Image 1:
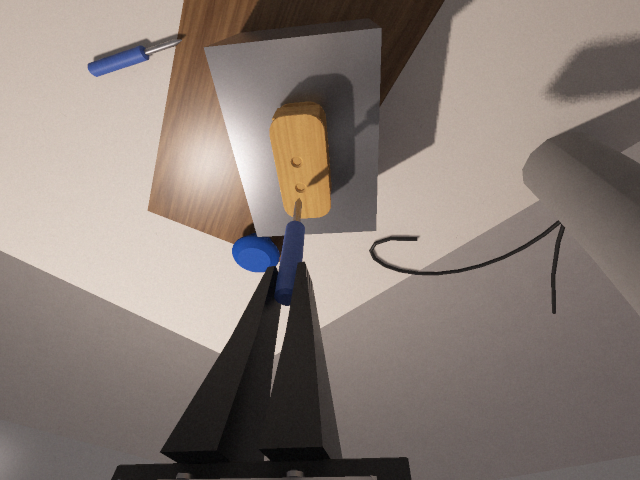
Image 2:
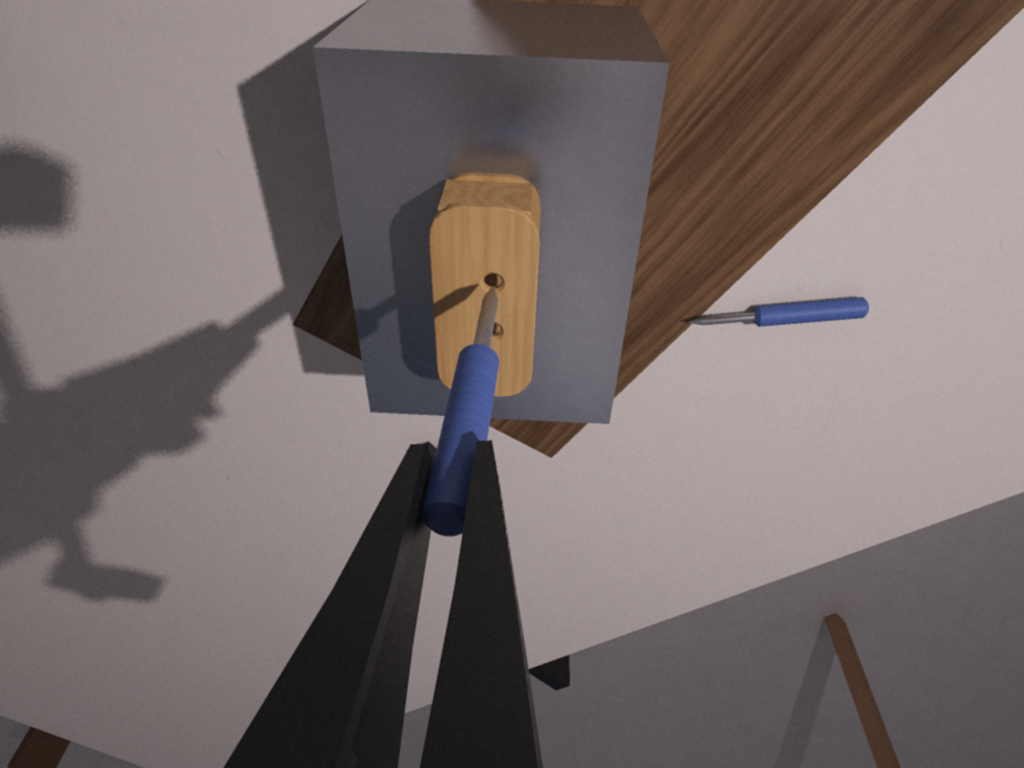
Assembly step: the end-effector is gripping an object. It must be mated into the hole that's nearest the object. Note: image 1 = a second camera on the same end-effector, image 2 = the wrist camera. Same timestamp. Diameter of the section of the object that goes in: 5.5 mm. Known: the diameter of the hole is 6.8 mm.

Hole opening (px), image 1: [300, 187]
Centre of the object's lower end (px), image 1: [299, 198]
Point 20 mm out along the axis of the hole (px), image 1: [298, 201]
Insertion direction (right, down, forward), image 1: [0.04, -0.63, 0.78]
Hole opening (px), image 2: [492, 283]
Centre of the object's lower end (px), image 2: [493, 287]
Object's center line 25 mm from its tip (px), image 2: [485, 328]
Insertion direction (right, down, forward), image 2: [0.04, -0.64, 0.77]
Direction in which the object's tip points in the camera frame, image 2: [0.08, -0.66, 0.74]
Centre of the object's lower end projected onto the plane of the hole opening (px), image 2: [494, 274]
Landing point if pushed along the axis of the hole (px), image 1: [300, 192]
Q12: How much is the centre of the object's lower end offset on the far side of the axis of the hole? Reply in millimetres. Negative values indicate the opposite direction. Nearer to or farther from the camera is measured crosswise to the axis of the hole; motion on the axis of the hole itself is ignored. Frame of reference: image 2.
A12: -3.8
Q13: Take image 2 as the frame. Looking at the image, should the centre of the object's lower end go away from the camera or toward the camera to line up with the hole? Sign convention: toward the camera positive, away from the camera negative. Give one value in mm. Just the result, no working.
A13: -3.8
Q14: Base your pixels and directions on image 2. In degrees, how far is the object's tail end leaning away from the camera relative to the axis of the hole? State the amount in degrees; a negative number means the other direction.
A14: 2
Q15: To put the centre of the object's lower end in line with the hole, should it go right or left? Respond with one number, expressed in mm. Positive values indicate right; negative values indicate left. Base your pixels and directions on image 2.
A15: -0.5
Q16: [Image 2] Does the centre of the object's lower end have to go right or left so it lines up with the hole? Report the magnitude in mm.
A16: 0.5 mm left
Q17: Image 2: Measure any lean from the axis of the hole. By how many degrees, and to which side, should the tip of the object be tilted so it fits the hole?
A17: 2° to the left
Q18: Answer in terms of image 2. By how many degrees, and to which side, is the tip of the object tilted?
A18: 2° to the right
